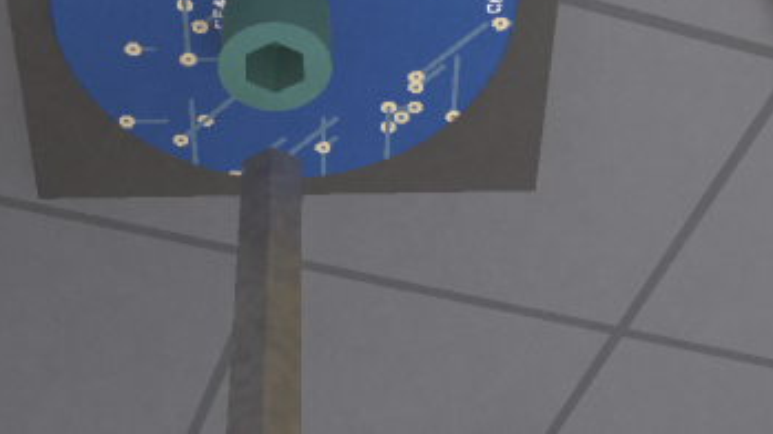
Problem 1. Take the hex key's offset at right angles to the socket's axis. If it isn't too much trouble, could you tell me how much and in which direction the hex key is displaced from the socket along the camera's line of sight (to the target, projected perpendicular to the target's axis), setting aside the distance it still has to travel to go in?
0.6 mm toward the camera
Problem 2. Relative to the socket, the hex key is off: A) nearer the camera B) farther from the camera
A
